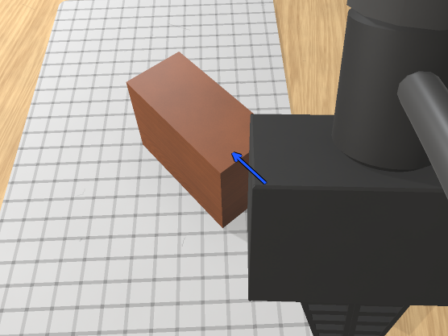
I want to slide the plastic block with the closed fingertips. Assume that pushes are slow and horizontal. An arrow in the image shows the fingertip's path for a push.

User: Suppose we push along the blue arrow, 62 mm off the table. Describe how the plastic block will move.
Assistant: It slides along with almost no turn.
